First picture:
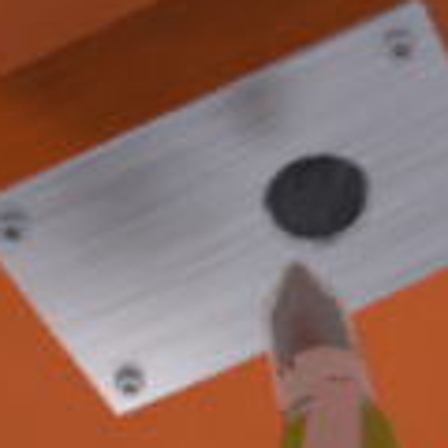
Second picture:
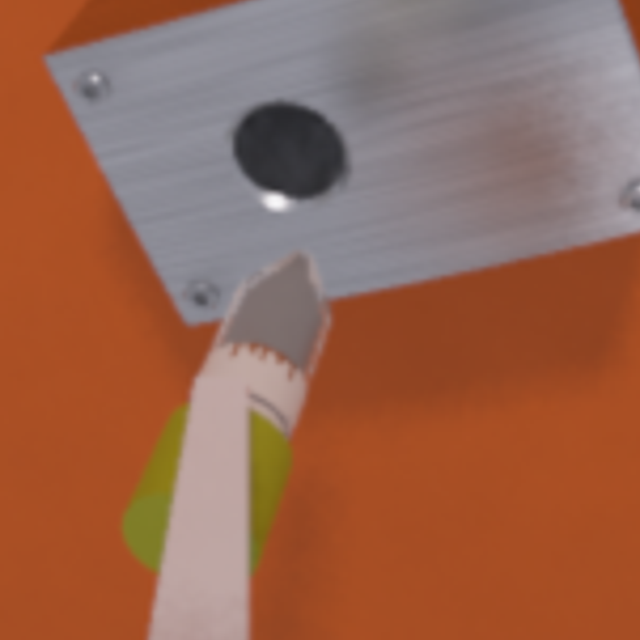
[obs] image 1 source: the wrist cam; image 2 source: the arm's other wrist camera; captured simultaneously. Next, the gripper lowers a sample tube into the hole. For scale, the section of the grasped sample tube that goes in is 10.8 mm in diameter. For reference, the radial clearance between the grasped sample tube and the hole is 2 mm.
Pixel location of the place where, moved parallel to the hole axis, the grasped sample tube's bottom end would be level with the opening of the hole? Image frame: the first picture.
(276, 195)
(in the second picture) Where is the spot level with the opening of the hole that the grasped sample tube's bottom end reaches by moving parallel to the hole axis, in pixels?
(333, 175)
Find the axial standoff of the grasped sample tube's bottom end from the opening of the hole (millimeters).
17.8 mm
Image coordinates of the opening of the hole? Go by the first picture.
(318, 202)
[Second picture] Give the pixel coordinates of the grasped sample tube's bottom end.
(302, 259)
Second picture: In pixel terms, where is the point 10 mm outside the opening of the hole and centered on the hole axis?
(267, 201)
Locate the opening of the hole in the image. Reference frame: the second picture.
(287, 156)
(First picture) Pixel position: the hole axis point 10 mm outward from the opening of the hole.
(329, 241)
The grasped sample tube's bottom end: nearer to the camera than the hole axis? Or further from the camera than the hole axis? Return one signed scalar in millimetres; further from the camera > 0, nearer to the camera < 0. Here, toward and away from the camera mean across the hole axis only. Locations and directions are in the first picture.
-3.0
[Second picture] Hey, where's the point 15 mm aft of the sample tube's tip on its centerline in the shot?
(271, 338)
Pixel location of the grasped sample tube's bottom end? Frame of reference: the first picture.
(293, 268)
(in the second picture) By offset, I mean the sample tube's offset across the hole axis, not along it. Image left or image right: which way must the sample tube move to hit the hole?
Image left
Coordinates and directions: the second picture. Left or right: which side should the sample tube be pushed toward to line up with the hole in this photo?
left
